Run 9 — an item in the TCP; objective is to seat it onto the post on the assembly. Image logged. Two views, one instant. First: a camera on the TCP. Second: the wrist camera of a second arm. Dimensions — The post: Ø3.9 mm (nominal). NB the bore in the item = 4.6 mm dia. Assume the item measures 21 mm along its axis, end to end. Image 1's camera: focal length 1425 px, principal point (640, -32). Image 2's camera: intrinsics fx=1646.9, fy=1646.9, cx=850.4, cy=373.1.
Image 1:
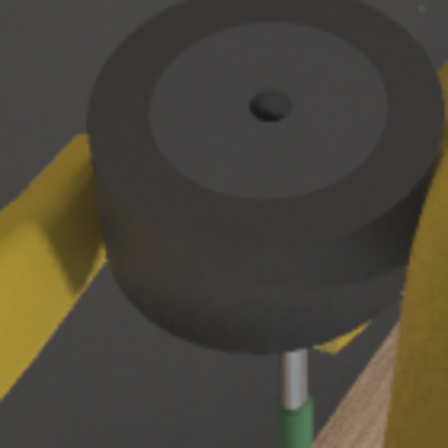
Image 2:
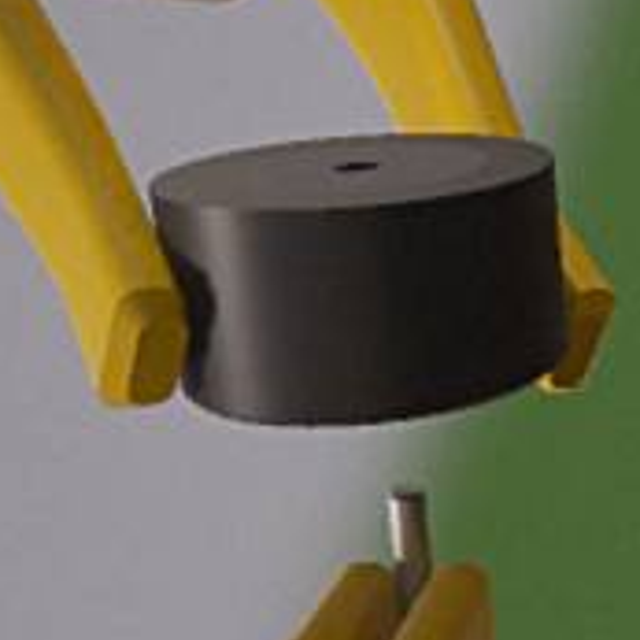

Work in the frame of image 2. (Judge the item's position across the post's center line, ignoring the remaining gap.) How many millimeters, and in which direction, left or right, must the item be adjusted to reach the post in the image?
1.3 mm, right

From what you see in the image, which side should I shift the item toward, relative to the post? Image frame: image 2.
The right

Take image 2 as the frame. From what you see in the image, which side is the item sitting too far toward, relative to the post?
The left

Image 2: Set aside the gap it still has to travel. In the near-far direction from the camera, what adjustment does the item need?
Move it nearer the camera.
